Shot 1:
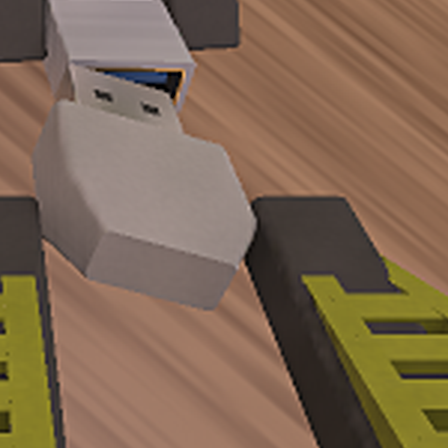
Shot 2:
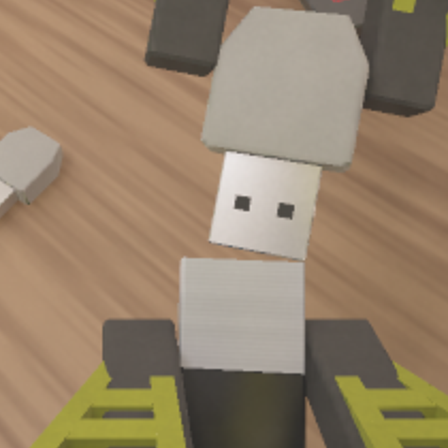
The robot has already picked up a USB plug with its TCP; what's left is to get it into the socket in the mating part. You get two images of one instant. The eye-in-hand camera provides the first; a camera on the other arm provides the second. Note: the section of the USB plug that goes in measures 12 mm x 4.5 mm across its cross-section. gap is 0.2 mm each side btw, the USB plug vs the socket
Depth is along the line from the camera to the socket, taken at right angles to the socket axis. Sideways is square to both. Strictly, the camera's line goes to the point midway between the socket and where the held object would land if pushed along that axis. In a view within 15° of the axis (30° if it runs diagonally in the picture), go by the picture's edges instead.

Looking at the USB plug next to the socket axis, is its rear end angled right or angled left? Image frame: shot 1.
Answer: Left
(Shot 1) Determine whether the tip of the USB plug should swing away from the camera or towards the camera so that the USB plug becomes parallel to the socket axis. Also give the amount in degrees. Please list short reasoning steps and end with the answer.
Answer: Tip at [111, 94]
30 mm back along its center line: [159, 268]
If it were straight, that would be at [198, 314]
The difference has a component of 48.2 px towards the camera
At about 7.27 px/mm, that's 48.2 / 7.27 = 6.6 mm
Its rear end leans asin(6.6 / 30) = 13° that way, so its tip points away from the camera
Answer: Towards, 13°
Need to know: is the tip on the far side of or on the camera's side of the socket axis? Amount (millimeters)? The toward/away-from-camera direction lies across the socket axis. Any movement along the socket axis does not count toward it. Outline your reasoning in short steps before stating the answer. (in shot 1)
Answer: Shot 1: tip at [111, 94], socket at [126, 87]
Shot 2: tip at [256, 252], socket at [239, 263]
Let g be the gap along the axis, d the offset away from shot 1's camera, and s the offset to the right in shot 1
s ≈ -1.8 mm
In shot 1 it looks 0.1 mm out along the axis: 0.67 g + 0.74 d + 0.01 s = 0.1
In shot 2 it looks 1.4 mm out along the axis: 0.99 g - 0.09 d + 0.07 s = 1.4
Solving: g = 1.4 mm, d = -1.1 mm
Answer: Camera's side, 1.1 mm
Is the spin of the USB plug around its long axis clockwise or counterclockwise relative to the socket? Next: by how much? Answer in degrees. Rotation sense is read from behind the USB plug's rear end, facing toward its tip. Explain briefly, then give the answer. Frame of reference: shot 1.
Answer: Across its tip, its midline runs from [61, 79] to [161, 109]
Matched to the socket, that would run from [58, 88] to [165, 99]
So it's rolled about 12° clockwise
Answer: Clockwise, 12°
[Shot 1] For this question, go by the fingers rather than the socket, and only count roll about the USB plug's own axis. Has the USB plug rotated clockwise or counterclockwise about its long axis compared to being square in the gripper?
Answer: Clockwise
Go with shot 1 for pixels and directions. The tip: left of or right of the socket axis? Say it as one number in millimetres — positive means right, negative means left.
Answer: -1.8
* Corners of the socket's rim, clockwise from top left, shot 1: [77, 69], [183, 71], [172, 104], [69, 103]
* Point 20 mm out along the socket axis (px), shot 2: [241, 112]
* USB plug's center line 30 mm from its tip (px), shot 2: [300, 20]
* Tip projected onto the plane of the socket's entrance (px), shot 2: [256, 264]
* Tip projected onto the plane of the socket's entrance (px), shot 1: [108, 86]
